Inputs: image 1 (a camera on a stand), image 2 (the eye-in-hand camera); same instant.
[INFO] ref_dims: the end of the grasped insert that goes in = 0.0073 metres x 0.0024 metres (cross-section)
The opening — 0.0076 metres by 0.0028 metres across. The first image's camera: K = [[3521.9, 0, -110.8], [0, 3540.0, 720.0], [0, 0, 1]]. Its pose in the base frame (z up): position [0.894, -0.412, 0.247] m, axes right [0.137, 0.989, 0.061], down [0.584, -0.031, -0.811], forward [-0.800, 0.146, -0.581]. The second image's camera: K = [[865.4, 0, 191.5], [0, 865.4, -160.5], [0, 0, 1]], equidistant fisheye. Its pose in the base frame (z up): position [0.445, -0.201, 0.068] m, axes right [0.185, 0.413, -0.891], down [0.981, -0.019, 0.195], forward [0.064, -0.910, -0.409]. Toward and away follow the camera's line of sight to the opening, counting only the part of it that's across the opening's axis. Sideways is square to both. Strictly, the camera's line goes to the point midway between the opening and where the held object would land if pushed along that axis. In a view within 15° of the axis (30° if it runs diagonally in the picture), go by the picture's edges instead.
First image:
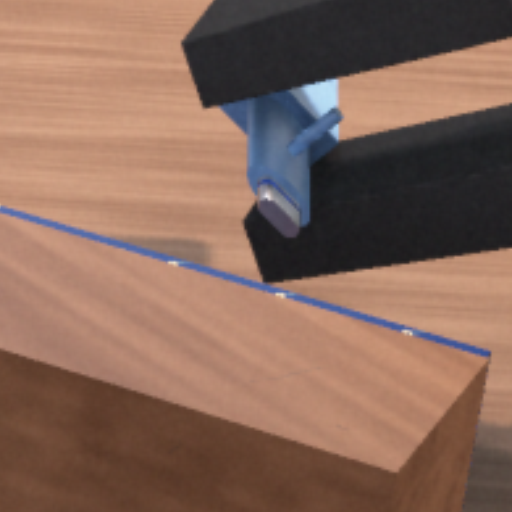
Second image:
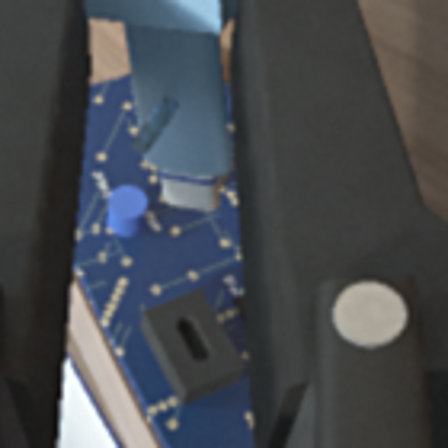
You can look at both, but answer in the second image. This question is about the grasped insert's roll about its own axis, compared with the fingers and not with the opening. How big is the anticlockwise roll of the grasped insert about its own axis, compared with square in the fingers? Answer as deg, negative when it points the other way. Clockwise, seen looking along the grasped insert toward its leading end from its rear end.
-23

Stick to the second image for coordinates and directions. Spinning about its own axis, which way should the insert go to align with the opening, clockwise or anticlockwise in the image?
It should go clockwise.

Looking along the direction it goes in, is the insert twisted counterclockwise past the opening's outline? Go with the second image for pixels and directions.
Yes.

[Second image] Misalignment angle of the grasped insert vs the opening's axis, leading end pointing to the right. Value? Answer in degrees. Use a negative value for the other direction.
14

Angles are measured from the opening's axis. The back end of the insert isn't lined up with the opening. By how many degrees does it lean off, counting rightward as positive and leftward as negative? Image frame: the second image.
-14°

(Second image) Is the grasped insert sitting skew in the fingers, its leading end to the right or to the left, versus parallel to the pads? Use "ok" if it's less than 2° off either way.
Right

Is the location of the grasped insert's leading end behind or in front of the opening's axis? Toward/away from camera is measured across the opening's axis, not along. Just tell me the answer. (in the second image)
Behind

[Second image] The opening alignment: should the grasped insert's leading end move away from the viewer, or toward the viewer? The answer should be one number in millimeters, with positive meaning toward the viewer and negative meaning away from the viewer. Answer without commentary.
6.6

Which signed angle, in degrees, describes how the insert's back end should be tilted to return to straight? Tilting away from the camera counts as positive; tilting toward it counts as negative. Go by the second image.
-18°

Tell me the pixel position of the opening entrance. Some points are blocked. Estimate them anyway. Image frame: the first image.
[248, 319]

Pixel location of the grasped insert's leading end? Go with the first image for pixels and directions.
[278, 218]

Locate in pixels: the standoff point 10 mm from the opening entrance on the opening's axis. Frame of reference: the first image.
[279, 287]

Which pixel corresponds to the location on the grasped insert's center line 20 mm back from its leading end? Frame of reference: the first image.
[278, 148]

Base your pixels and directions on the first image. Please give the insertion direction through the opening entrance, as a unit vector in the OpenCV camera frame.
[-0.46, 0.49, -0.74]

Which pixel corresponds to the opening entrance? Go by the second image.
[193, 338]

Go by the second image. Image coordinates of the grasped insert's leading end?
[192, 201]

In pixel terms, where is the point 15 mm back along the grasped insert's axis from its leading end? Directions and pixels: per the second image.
[179, 102]

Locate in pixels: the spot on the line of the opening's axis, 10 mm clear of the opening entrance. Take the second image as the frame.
[200, 313]

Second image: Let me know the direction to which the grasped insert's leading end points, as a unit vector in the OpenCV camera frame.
[0.10, 0.96, 0.27]

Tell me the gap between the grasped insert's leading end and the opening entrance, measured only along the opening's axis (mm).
28.7 mm

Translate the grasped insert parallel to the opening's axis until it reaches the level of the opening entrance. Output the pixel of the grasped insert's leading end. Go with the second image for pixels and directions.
[175, 294]

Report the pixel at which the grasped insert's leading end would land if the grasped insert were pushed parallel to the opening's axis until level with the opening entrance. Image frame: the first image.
[190, 308]

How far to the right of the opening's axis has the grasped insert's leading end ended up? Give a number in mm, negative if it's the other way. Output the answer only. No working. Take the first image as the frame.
-6.2

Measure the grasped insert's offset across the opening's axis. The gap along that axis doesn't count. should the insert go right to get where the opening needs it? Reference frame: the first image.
yes
